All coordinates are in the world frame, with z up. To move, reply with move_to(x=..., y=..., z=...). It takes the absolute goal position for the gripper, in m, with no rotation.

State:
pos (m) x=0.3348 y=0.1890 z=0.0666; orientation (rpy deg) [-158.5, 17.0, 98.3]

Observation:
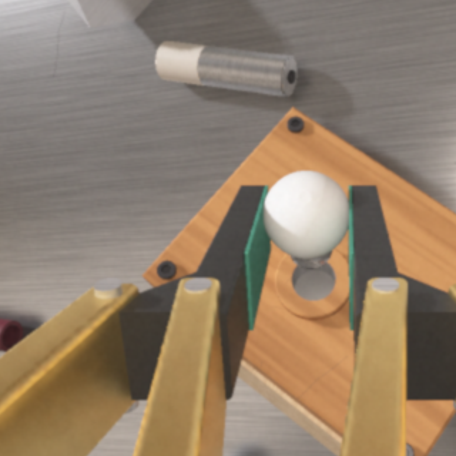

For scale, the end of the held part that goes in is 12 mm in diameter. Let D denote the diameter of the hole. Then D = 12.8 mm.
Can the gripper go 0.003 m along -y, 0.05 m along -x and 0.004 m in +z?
move_to(x=0.2848, y=0.1860, z=0.0706)
